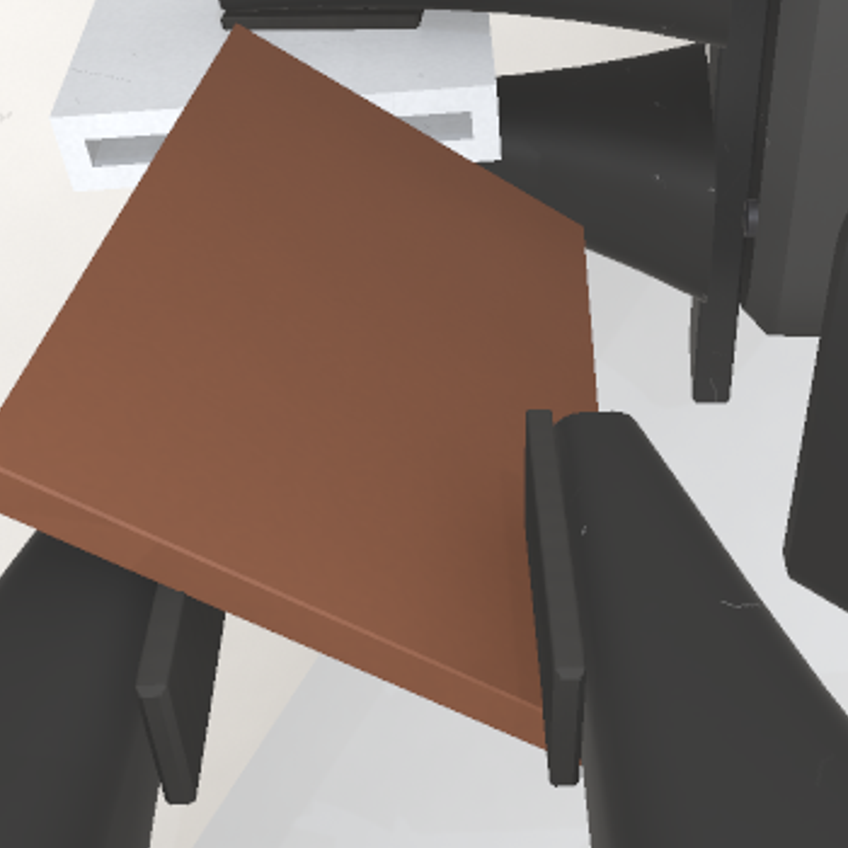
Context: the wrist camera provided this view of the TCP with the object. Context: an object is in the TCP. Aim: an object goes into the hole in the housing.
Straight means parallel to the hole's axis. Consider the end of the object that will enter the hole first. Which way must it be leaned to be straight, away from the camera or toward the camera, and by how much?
Toward the camera, 8°
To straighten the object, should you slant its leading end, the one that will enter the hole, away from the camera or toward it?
toward
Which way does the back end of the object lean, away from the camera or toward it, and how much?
Toward the camera, 8 degrees.
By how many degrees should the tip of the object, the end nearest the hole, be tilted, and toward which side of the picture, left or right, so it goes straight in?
5° to the left
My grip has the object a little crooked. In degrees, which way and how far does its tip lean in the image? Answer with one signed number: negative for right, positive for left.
-5°
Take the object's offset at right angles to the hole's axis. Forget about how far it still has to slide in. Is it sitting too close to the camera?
Yes
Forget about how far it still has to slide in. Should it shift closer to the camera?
No
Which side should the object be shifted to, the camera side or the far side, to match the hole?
The far side, 5.2 mm.
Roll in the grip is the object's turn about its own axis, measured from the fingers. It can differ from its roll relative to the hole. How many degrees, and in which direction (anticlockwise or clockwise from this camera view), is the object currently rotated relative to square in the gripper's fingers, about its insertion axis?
32°, clockwise
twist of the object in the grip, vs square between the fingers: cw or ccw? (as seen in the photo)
cw
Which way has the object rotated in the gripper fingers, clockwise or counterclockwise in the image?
Clockwise
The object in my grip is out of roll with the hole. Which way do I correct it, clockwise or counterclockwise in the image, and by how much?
Counterclockwise, by 35°.
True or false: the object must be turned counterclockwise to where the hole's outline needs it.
True
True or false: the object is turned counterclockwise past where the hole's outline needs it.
False
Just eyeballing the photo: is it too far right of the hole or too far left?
It's too far right.
